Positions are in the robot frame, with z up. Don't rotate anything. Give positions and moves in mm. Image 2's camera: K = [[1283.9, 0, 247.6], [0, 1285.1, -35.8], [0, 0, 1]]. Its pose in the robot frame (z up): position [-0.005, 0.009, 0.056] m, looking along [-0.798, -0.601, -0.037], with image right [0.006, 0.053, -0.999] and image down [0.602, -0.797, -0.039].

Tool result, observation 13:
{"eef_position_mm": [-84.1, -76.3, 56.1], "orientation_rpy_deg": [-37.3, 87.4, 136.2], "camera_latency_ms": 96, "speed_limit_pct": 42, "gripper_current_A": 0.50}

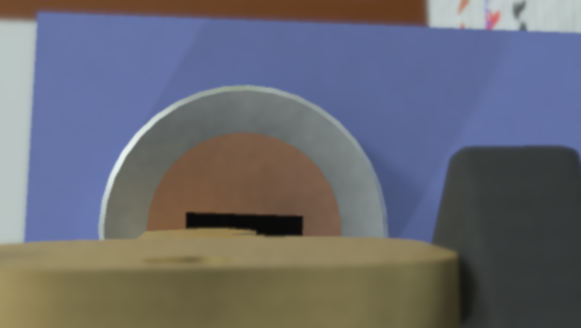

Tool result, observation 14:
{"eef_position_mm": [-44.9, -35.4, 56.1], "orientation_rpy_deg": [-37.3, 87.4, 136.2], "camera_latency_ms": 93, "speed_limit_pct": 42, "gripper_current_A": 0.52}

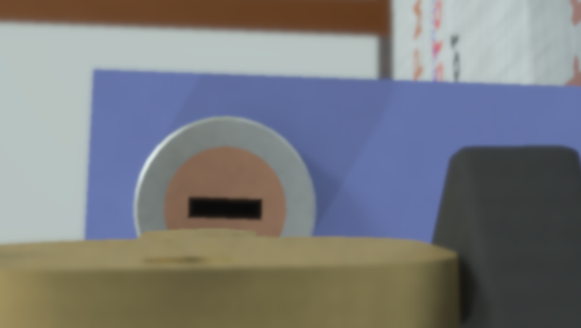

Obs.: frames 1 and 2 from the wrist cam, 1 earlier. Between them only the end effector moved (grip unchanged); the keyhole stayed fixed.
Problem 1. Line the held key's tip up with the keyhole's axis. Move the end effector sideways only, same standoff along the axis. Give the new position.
[-45.6, -34.7, 53.3]

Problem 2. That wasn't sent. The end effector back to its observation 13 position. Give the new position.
[-84.1, -76.3, 56.1]

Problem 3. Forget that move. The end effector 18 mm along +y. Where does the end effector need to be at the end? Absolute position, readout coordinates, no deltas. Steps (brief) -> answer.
Now at [-44.9, -35.4, 56.1]
Move by [0.0, 18.0, 0.0]
x: -44.9 + 0.0 = -44.9
y: -35.4 + 18.0 = -17.4
z: 56.1 + 0.0 = 56.1
=> [-44.9, -17.4, 56.1]
